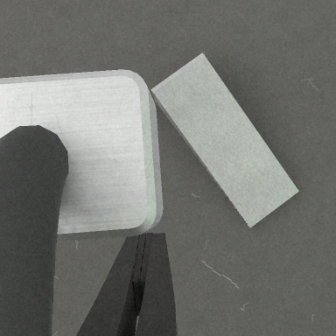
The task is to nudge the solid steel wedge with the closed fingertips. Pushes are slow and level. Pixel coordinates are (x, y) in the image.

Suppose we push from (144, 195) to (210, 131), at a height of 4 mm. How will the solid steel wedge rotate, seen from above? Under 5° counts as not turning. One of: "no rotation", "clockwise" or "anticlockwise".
no rotation
